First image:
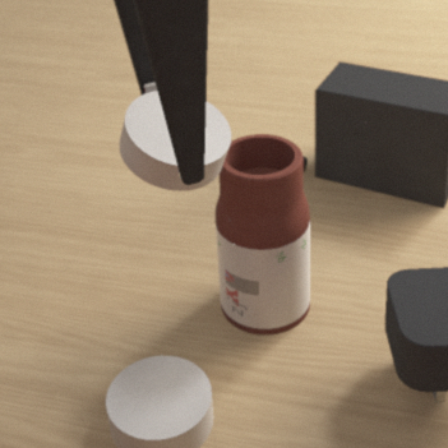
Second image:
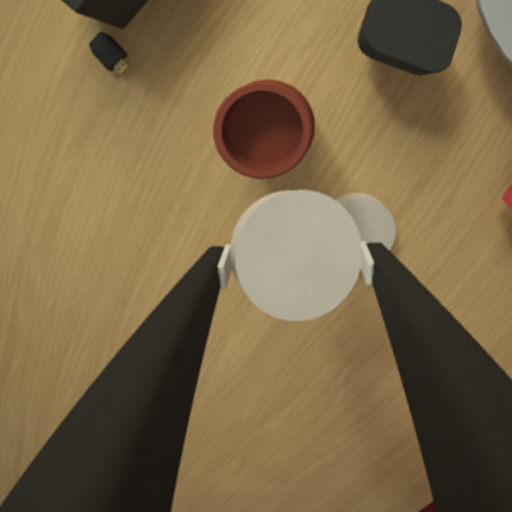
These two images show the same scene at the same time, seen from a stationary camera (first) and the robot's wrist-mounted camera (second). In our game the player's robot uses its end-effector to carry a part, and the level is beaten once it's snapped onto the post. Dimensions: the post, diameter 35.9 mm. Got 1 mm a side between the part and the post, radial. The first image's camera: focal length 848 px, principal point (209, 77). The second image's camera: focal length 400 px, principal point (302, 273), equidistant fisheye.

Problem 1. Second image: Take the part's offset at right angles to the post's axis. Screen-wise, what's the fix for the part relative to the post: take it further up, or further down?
Take it further up on the screen.

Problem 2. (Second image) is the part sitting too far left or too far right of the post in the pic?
too far right

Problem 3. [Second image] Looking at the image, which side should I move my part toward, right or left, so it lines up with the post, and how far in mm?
Left, 9.8 mm

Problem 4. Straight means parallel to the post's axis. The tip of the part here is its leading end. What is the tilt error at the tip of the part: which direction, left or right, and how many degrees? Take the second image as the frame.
Left, 15.9°

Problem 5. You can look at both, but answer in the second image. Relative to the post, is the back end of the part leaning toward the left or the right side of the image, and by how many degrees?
Toward the right side, 15.9 degrees

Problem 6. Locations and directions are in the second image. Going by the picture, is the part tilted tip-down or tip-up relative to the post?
tip-down

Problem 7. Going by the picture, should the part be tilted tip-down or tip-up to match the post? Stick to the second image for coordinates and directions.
tip-up
